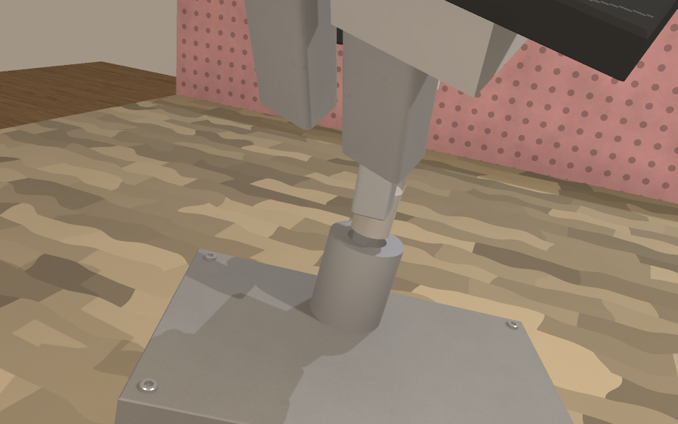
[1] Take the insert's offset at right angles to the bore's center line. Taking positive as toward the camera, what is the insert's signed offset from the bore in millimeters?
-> +4.0 mm

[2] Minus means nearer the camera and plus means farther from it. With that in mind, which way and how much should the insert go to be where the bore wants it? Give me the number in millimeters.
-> +4.0 mm
